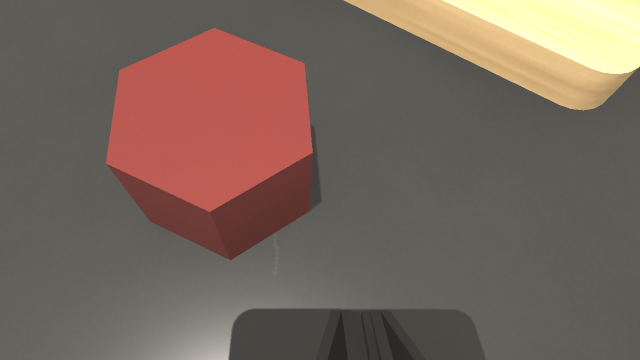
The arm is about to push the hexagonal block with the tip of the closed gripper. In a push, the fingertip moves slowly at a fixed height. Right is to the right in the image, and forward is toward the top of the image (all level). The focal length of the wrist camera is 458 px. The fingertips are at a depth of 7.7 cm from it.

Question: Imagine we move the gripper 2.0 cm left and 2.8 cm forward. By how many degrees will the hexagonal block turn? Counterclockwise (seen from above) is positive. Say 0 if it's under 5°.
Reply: 0

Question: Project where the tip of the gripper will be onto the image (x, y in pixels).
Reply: (251, 189)
